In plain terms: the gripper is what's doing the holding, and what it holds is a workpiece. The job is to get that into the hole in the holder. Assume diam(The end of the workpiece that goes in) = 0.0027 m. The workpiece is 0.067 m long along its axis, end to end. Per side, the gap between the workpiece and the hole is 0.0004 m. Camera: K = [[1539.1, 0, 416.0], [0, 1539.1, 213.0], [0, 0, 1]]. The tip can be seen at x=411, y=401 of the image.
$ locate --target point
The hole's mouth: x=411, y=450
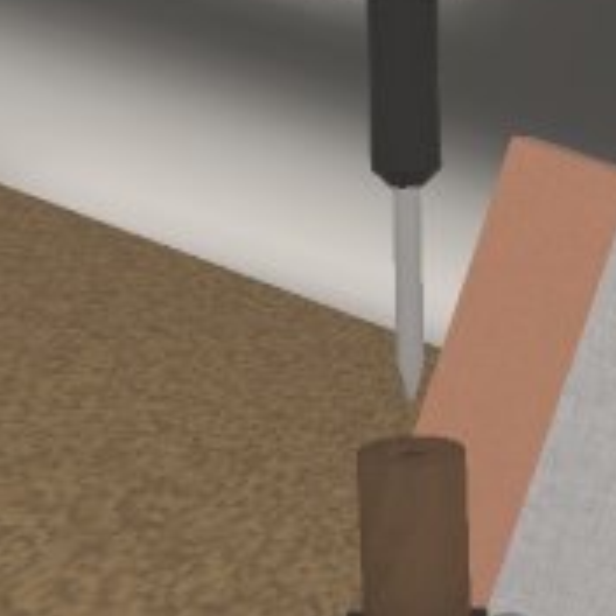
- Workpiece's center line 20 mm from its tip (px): x=406, y=197
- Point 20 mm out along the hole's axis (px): x=403, y=241
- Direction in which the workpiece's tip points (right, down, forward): [0.02, 0.99, 0.12]
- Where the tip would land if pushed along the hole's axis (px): x=412, y=436
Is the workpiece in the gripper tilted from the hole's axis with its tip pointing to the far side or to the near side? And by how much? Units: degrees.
0 degrees
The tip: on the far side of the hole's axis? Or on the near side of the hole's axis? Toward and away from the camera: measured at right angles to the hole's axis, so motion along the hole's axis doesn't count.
Far side
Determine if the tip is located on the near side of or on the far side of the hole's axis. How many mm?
5 mm to the far side
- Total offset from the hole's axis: 5 mm
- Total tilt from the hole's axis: 1 degree
